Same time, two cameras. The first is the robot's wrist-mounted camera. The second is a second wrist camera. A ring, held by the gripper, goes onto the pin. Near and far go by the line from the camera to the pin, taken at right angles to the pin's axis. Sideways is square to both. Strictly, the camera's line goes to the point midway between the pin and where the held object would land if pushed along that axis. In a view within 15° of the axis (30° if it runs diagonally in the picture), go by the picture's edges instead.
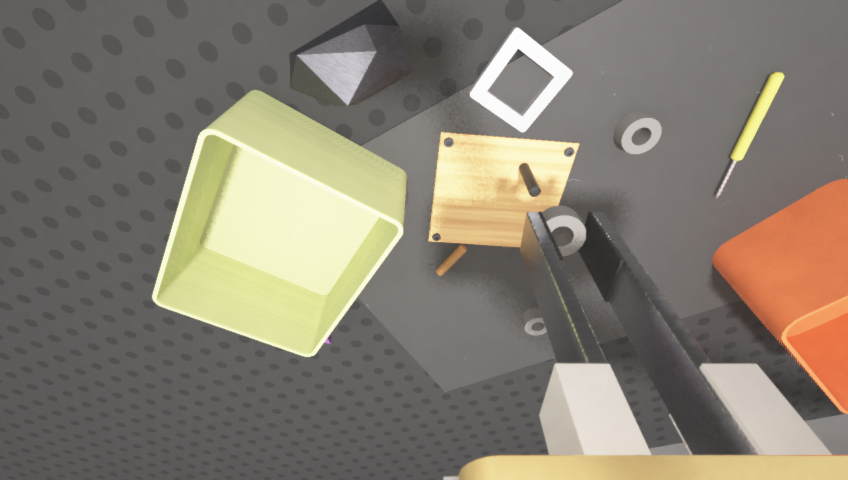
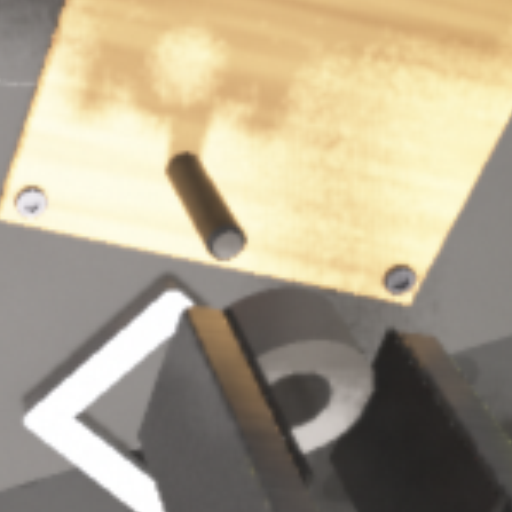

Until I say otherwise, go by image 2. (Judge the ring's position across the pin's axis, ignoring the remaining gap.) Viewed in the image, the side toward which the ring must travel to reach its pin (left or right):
Right

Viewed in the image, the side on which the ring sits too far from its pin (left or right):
Left

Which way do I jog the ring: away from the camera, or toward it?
away

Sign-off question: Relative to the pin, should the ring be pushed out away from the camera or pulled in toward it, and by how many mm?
Out away from the camera, 2.2 mm

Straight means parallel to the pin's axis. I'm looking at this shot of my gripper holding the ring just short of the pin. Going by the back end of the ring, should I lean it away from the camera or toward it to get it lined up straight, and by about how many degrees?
Toward the camera, 10°

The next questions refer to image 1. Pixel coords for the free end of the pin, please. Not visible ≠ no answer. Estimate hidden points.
[535, 192]

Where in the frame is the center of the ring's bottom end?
[556, 225]

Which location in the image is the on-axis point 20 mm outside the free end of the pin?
[543, 210]

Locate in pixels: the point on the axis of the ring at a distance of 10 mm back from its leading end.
[560, 234]

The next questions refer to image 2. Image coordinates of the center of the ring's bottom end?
[264, 346]

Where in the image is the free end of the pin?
[228, 245]

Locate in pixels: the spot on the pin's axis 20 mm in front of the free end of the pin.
[260, 301]

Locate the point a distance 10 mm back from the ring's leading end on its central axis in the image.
[287, 390]

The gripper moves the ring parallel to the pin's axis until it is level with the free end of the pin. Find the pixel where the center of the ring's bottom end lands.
[208, 244]

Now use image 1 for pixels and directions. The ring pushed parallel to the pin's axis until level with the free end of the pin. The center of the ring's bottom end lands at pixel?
[541, 192]

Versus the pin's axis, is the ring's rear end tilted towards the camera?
Yes

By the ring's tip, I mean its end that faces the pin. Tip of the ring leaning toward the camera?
No
